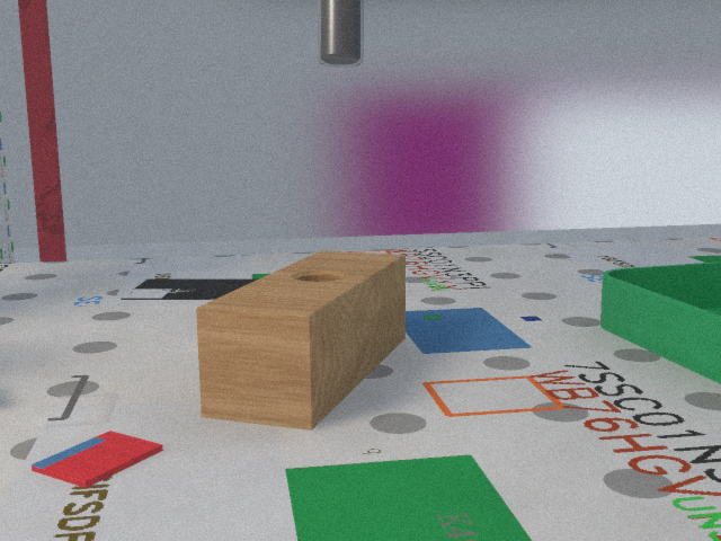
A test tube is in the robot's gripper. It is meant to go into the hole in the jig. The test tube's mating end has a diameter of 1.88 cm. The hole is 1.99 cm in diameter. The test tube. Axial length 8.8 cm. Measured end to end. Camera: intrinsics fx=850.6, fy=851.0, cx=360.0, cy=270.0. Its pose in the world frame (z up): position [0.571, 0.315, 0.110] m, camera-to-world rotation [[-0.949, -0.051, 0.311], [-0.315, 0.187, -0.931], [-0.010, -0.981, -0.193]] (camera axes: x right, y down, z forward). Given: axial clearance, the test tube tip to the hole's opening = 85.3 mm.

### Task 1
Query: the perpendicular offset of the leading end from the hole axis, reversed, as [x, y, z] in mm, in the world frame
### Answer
[5.0, 14.8, 0.0]
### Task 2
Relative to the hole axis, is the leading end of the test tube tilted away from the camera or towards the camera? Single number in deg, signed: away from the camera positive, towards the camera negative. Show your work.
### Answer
If it were straight, the test tube would be seen about 93° from end-on
It's seen about 105° from end-on
Its top leans 105 - 93 = 12° away from the camera, so its leading end points towards the camera
Answer: -12
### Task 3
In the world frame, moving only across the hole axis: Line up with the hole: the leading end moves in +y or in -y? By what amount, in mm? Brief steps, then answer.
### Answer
Move right ≈ -9.9 mm, along [-0.94, -0.35, 0.00]
Move away from the camera ≈ -12.1 mm, along [0.35, -0.94, 0.00]
y: -9.9 × -0.35 + -12.1 × -0.94 = 14.8 mm
Answer: 14.8 mm +y
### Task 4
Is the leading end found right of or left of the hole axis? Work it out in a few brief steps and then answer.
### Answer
Leading end at [340, 62], hole at [319, 275]
Gap along the axis ≈ 85.3 mm
Pushed straight in, it lands at [343, 269]
Its miss has a component of 23.8 px right
Scale that way ≈ 2.4 px/mm
Offset = 23.8 / 2.4 = 9.9 mm
Answer: Right
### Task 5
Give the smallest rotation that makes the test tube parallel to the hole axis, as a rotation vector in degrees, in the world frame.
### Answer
[-12, -3, 0]
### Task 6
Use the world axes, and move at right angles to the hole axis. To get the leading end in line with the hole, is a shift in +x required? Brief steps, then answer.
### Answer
Move right ≈ -9.9 mm, along [-0.94, -0.35, 0.00]
Move away from the camera ≈ -12.1 mm, along [0.35, -0.94, 0.00]
x: -9.9 × -0.94 + -12.1 × 0.35 = 5.1 mm
Answer: Yes
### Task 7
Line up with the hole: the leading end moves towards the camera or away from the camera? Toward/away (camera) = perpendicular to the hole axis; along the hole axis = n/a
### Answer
Towards
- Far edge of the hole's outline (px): [319, 271]
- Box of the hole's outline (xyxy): [295, 271, 343, 280]
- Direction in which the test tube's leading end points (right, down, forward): [-0.01, 1.00, -0.02]
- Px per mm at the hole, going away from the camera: 0.5
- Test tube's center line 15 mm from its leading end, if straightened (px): [339, 23]
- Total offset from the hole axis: 15.7 mm
